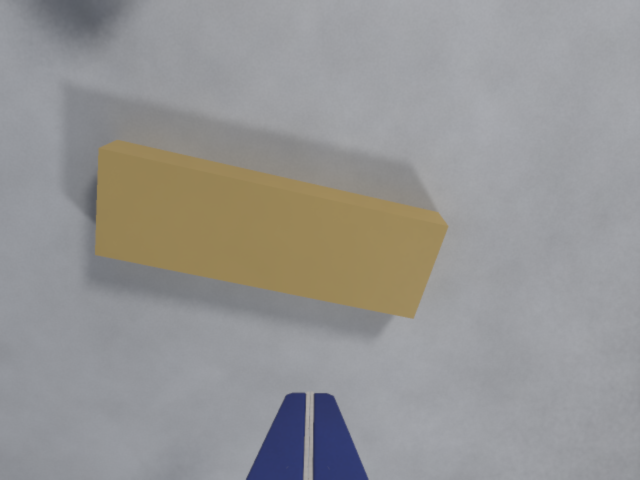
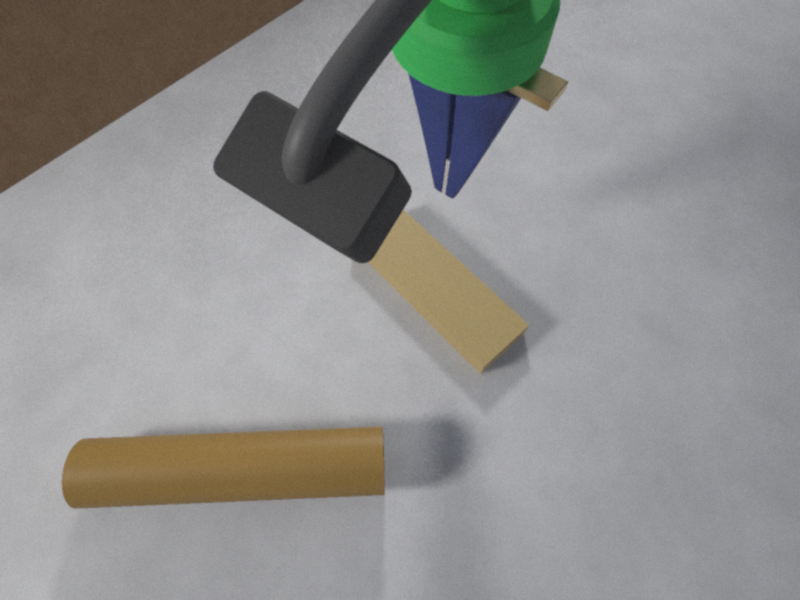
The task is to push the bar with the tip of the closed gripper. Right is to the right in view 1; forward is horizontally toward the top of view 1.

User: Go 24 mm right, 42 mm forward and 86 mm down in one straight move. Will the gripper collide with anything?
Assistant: Yes.
